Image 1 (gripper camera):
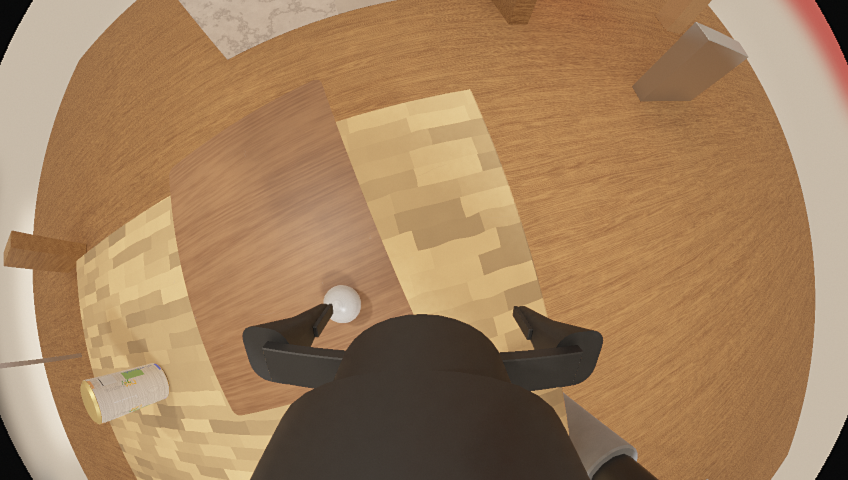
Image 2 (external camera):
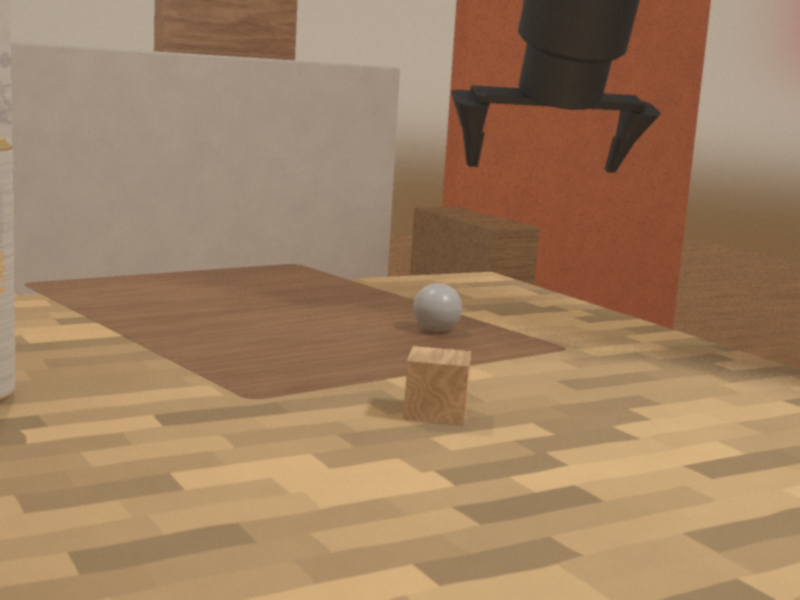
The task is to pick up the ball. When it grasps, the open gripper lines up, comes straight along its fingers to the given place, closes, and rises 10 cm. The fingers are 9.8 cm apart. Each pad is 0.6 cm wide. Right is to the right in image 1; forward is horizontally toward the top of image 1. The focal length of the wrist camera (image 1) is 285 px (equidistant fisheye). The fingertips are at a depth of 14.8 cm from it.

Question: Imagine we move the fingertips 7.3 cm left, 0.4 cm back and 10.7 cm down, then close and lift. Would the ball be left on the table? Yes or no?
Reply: No

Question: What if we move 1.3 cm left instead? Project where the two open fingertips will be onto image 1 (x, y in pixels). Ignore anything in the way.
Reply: [311, 307] and [489, 311]

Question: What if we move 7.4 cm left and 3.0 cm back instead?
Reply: [229, 345] and [377, 365]

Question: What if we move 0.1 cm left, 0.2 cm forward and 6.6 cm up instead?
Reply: [270, 321] and [568, 326]

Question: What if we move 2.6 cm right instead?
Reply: [379, 310] and [554, 307]
